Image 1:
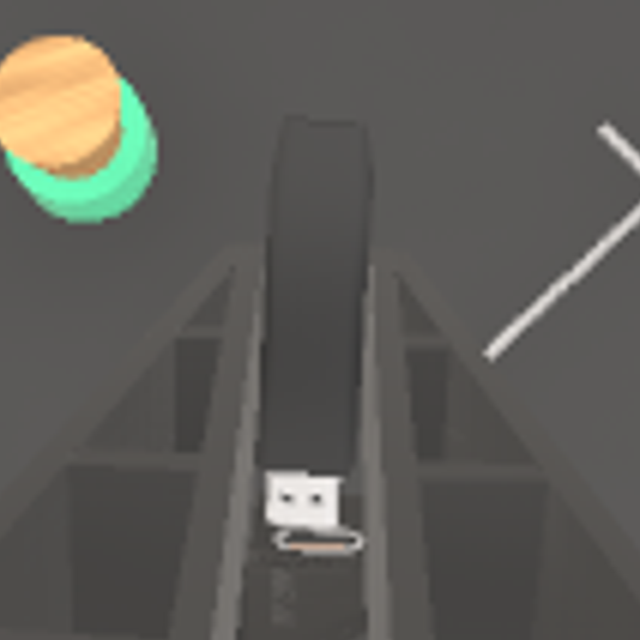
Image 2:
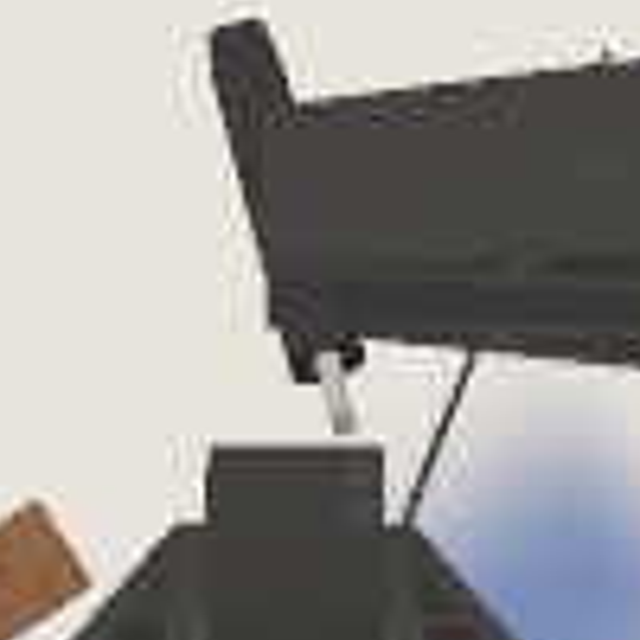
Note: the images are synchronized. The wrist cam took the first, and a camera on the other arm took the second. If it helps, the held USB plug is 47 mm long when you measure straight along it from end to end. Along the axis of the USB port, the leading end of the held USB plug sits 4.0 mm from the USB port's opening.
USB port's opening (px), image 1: [318, 540]
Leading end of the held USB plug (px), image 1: [301, 523]
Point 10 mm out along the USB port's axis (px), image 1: [321, 468]
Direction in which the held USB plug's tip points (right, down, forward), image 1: [-0.06, 1.00, 0.03]
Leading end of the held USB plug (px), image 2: [344, 424]
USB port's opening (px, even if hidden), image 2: [317, 467]
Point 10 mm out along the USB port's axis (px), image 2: [317, 376]
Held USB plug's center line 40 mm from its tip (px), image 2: [253, 96]
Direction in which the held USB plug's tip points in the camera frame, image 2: [0.25, 0.91, -0.34]
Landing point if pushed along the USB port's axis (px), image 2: [344, 461]
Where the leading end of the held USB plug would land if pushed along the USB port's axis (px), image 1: [300, 551]
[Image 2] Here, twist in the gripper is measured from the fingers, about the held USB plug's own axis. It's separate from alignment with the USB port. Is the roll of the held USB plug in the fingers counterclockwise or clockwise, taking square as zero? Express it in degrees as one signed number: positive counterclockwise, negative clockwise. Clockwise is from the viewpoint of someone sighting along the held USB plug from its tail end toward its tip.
-5
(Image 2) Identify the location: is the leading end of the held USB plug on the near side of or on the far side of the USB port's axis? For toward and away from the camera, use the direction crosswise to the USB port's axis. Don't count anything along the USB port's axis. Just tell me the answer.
Near side
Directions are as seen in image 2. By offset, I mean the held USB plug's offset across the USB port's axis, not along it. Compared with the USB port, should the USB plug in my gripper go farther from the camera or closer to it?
It should go farther from the camera.
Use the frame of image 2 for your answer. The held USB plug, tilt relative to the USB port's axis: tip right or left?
Right
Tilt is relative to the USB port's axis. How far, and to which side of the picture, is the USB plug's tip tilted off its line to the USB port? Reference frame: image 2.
15° to the right
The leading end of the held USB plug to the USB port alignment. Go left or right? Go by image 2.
Left
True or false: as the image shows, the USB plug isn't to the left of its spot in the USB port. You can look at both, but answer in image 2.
True
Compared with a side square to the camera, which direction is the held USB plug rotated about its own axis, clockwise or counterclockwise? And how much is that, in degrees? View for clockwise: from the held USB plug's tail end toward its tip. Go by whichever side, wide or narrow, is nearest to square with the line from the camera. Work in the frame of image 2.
Can't tell exactly from this view: somewhere between 27 degrees clockwise and 10 degrees counterclockwise. I'd look again from closer, or from another side.
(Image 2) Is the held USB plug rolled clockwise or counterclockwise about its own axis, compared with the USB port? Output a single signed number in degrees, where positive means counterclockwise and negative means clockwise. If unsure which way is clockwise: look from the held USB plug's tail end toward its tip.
-5
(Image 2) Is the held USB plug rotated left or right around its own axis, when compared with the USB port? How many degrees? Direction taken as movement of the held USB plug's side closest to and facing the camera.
Left, 5 degrees
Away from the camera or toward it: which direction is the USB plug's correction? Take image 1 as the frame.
Away from the camera.
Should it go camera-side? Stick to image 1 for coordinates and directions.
No.
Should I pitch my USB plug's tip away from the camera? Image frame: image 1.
Yes.
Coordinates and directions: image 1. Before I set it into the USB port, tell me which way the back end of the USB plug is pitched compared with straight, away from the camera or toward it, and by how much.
Away from the camera by 15°
